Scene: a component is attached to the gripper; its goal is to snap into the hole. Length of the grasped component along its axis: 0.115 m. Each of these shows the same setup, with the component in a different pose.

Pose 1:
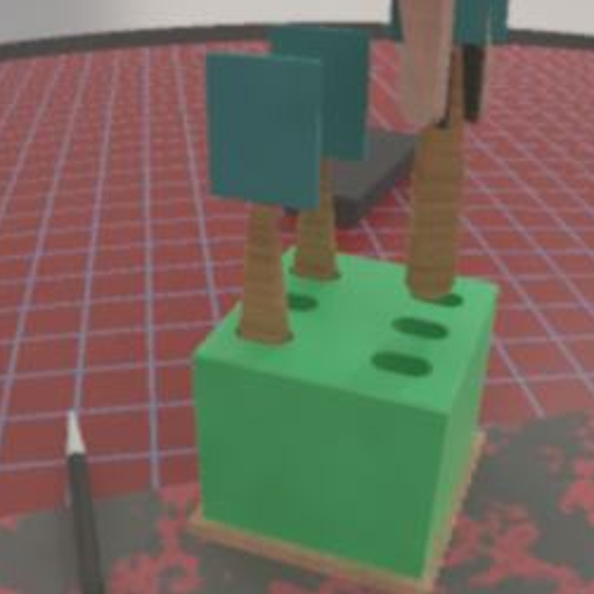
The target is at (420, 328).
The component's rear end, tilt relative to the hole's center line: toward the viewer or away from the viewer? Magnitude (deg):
Toward, 3°
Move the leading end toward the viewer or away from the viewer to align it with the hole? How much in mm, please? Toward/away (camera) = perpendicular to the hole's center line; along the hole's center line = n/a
Toward, 5.2 mm
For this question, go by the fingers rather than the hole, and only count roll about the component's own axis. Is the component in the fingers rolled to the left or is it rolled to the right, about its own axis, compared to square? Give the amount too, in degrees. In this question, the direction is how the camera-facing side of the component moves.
Left, 30°
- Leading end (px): (428, 295)

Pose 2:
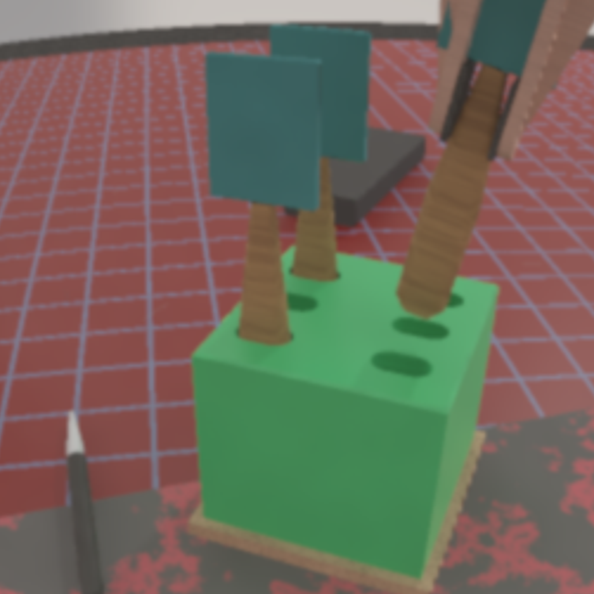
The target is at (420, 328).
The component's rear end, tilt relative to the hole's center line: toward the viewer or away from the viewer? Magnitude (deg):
Toward, 6°
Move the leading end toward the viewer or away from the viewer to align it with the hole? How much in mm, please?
Away, 4.3 mm
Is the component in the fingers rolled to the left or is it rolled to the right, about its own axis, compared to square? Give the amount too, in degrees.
Right, 3°
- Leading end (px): (416, 311)

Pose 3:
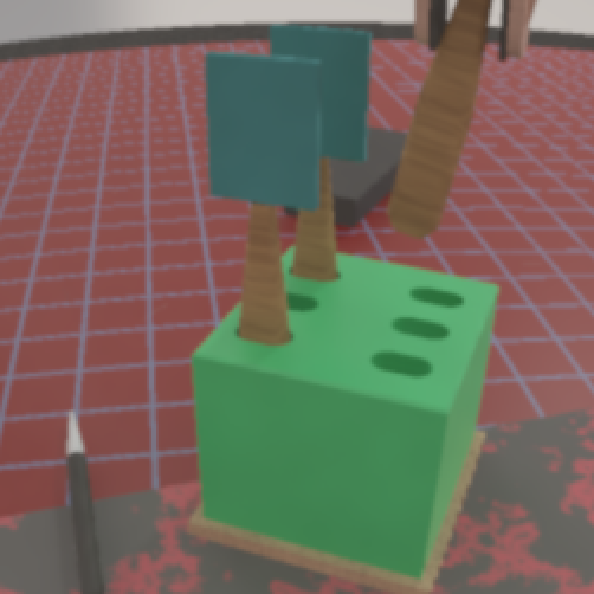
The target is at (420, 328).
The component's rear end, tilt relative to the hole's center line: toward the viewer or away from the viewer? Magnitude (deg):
Toward, 3°
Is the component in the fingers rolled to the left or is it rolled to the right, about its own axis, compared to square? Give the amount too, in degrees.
0°
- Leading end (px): (408, 231)

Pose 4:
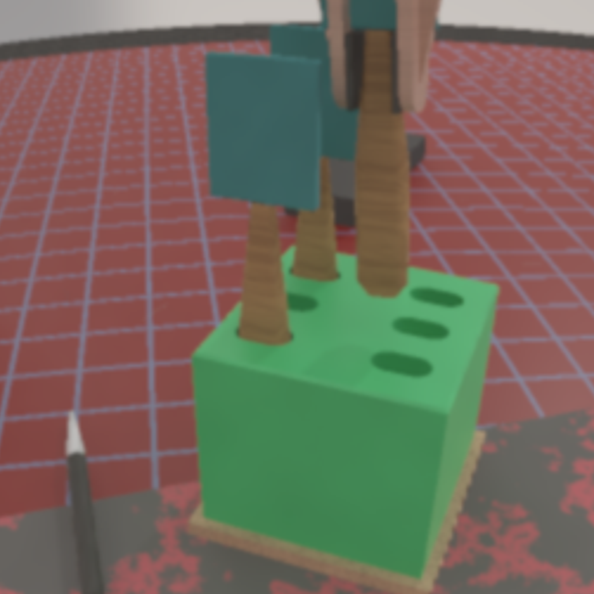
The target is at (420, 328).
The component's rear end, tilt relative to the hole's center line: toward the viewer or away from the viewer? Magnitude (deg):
Away, 3°
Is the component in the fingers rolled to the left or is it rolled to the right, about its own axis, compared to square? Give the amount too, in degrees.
Right, 6°
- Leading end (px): (382, 294)

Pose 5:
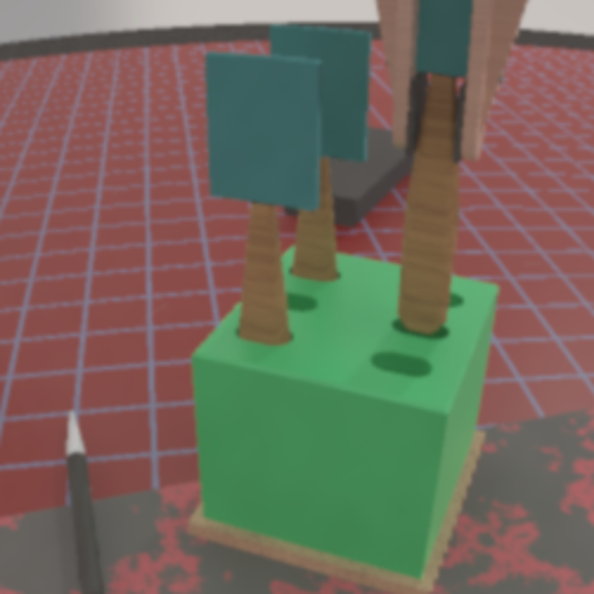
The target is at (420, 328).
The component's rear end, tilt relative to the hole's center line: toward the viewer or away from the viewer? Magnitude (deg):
0°
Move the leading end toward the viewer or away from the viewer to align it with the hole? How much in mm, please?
0.0 mm
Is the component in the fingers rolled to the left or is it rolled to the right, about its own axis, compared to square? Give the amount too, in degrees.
0°
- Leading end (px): (420, 327)

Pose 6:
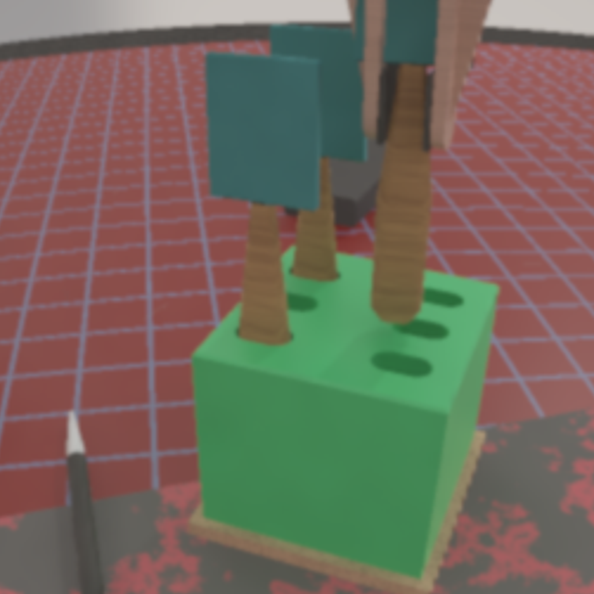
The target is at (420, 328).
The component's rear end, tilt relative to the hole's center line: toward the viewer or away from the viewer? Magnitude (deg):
0°
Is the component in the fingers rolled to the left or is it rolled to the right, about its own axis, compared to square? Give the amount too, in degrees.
Right, 15°
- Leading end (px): (394, 319)

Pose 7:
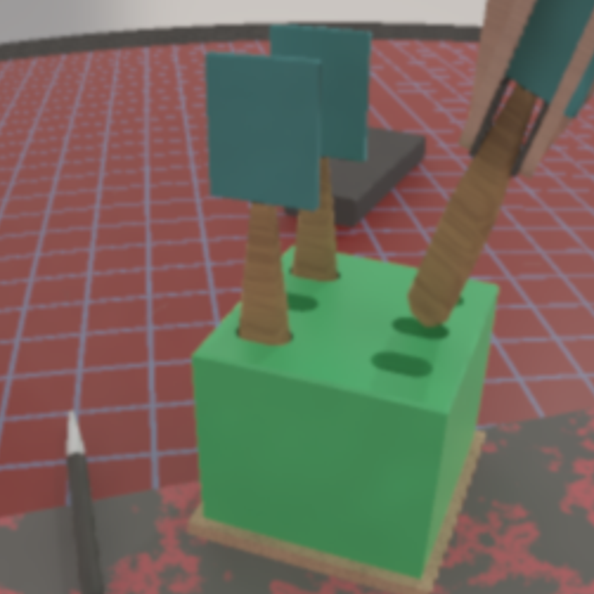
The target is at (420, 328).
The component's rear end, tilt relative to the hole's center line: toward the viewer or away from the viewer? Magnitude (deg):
Toward, 4°
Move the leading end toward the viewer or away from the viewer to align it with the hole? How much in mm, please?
Toward, 1.8 mm
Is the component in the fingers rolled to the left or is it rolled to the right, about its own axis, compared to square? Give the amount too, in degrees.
Left, 28°
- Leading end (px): (422, 317)

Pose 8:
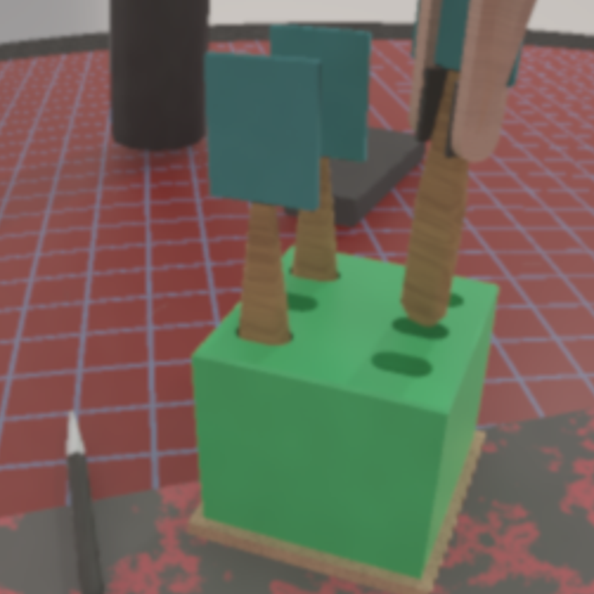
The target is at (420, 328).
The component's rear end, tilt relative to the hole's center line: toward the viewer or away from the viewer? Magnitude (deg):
Toward, 1°
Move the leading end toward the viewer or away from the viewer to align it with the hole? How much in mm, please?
Toward, 3.6 mm
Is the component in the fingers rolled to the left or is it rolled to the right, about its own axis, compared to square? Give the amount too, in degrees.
Right, 18°
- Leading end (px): (421, 319)
